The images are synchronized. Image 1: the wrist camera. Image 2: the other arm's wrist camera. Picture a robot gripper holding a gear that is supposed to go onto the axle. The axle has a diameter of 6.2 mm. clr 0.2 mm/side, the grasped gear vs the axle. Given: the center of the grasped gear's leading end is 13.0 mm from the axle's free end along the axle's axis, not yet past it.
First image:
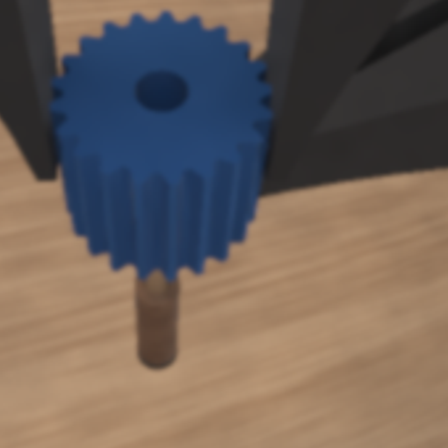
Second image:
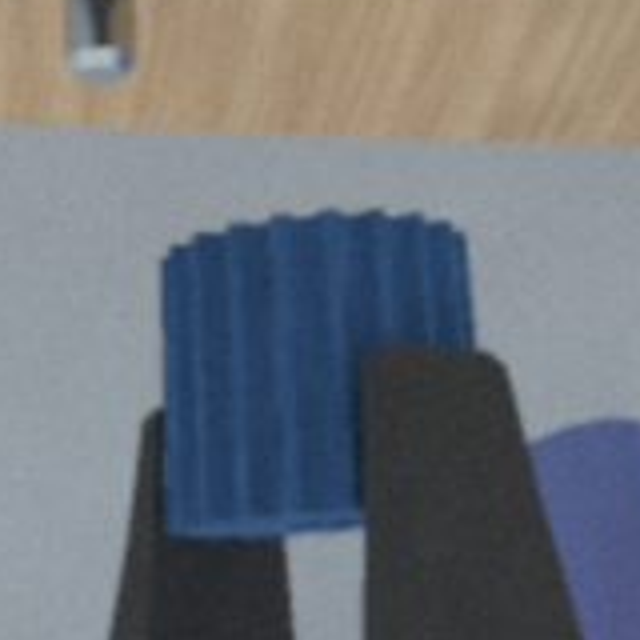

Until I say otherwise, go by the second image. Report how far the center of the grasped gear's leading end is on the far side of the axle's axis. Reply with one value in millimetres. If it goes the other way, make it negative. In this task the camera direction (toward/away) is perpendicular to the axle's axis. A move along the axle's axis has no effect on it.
12.1
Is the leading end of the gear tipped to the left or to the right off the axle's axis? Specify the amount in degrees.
0°
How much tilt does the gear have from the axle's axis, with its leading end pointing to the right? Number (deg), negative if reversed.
0
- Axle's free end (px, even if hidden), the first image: (156, 132)
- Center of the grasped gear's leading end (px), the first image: (161, 196)
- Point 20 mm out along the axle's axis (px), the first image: (155, 51)
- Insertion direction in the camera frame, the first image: [0.04, 0.52, 0.85]
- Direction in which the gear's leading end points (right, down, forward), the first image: [0.04, 0.52, 0.85]
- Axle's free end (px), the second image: (101, 75)
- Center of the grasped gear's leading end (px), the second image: (313, 255)
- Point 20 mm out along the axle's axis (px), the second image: (106, 312)
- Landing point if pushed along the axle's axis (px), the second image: (303, 117)
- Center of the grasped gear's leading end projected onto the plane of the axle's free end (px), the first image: (161, 242)
